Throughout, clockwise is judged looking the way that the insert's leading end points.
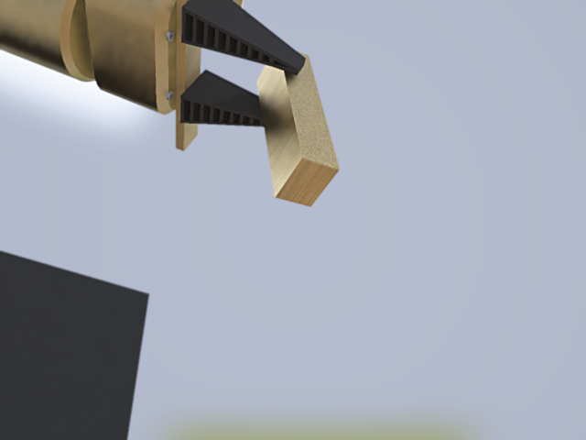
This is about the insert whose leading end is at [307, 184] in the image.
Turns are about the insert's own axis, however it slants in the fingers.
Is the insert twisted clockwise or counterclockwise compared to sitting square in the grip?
Counterclockwise
